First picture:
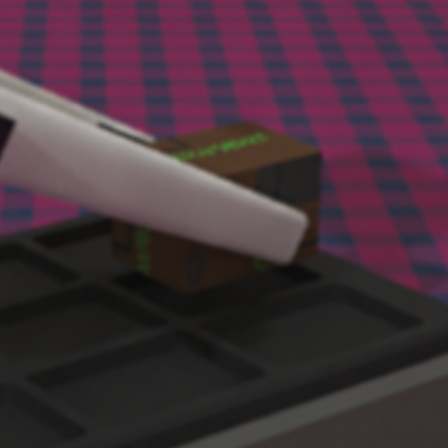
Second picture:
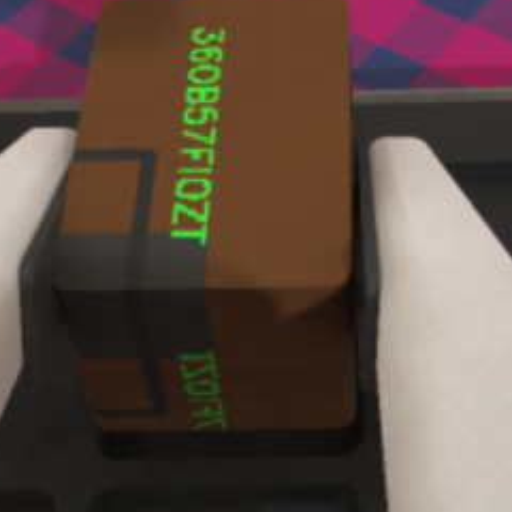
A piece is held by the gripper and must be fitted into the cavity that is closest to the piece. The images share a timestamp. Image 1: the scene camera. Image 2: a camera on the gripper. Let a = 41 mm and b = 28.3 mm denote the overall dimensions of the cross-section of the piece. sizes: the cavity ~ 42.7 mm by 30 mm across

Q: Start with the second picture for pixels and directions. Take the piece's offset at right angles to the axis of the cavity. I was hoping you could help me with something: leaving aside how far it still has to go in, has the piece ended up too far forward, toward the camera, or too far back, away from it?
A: forward
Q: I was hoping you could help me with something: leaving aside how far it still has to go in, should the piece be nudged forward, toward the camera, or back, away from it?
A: back
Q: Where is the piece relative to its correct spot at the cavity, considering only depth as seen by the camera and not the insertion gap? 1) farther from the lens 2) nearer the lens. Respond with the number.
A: 2
